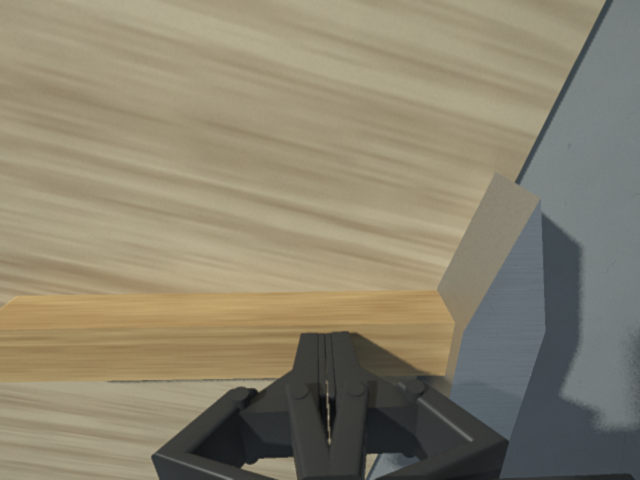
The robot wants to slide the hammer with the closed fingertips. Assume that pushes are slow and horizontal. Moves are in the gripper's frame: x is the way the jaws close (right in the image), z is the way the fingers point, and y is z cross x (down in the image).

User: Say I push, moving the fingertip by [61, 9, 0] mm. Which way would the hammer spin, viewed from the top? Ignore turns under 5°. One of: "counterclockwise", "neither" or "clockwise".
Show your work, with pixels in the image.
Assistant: The push goes from [325, 353] to [505, 365].
In the image, it goes mostly right.
The center of mass is at [453, 343]. Projected to the push's height, it's at [462, 361].
The push's line passes through the center of mass.
Pushing right, through the center of mass, slides it with almost no turn.
Answer: neither
